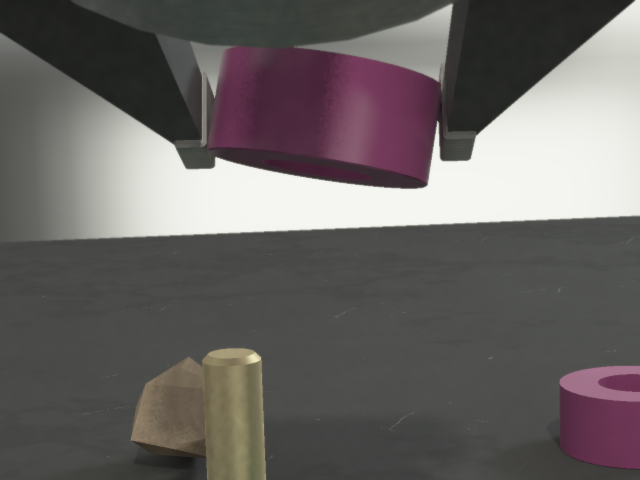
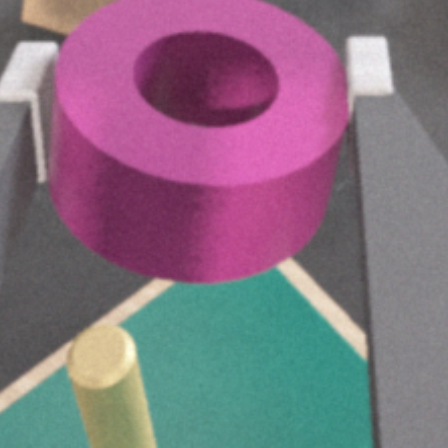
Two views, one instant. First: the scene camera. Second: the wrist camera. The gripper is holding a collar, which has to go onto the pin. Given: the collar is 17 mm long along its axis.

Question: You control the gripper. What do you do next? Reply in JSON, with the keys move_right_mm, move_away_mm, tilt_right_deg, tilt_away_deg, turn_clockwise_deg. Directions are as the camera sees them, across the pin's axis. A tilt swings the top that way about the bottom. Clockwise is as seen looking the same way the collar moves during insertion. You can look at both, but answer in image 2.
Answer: {"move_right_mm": -17.4, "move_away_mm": -6.1, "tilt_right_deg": -13, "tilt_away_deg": -7, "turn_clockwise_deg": 0}
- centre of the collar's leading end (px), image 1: (316, 169)
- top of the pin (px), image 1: (231, 353)
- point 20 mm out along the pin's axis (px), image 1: (226, 237)
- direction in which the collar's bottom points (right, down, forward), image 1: [-0.15, 0.99, -0.04]
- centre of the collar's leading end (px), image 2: (191, 172)
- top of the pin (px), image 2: (99, 352)
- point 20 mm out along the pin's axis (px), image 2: (81, 280)
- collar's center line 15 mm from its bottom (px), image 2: (204, 90)
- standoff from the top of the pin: 30.1 mm
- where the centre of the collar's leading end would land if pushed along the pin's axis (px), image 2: (205, 287)
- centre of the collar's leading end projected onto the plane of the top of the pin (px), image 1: (322, 338)
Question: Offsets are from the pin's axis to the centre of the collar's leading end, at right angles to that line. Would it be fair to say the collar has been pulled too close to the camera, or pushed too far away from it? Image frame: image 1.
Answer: pushed
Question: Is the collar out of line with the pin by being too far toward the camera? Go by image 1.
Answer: No
